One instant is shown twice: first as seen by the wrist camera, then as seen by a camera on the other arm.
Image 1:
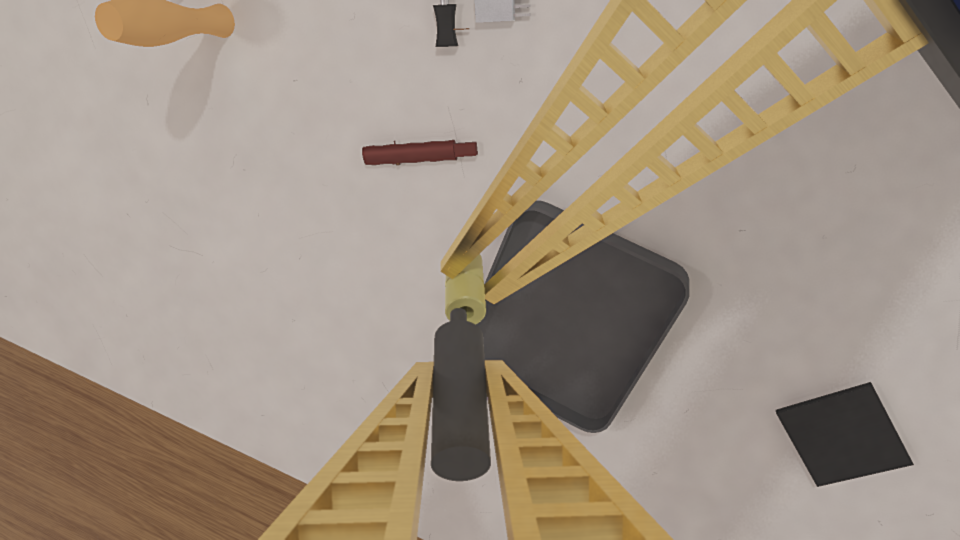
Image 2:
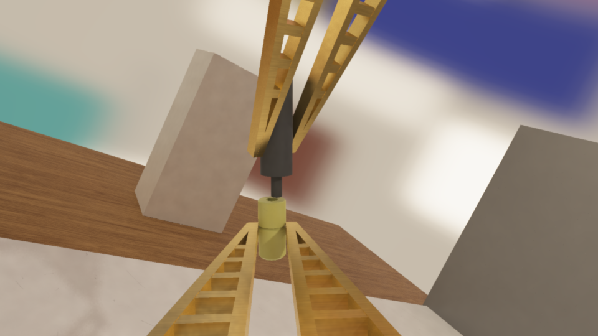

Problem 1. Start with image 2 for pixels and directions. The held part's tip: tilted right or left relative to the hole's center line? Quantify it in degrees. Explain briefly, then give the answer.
Tip at (276, 196)
20 mm back along its center line: (276, 147)
If it were straight, that would be at (276, 147)
The difference has a component of 0.0 px right
At about 2.55 px/mm, that's 0.0 / 2.55 = 0.0 mm
Its tail end leans asin(0.0 / 20) = 0° that way
Answer: 0°
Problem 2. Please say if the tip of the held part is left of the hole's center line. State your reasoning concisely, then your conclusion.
Tip at (276, 196), hole at (271, 199)
Gap along the axis ≈ 1.1 mm
Pushed straight in, it lands at (276, 199)
Its miss has a component of 4.8 px right
Scale that way ≈ 2.49 px/mm
Offset = 4.8 / 2.49 = 1.9 mm
Answer: no
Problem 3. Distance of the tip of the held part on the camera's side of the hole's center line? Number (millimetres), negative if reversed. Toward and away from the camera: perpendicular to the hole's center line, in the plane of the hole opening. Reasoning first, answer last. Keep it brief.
Image 2: tip at (276, 196), hole at (271, 199)
Image 1: tip at (458, 313), hole at (465, 312)
Let g be the gap along the axis, d the offset away from image 2's camera, and s the offset to the right in image 2
s ≈ 1.9 mm
In image 2 it looks 1.3 mm out along the axis: 0.97 g + 0.26 d = 1.3
In image 1 it looks -2.0 mm across the axis (right is positive): -0.65 d - 0.76 s = -2.0
Solving: g = 1.1 mm, d = 0.9 mm
Answer: -0.9
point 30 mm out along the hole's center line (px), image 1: (468, 399)
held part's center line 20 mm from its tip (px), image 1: (459, 369)
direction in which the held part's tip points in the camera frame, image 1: [-0.03, -0.62, 0.78]
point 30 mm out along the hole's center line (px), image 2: (271, 124)
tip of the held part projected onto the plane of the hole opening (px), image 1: (458, 310)
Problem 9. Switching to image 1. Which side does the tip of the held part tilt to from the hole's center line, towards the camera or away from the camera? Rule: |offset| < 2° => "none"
none
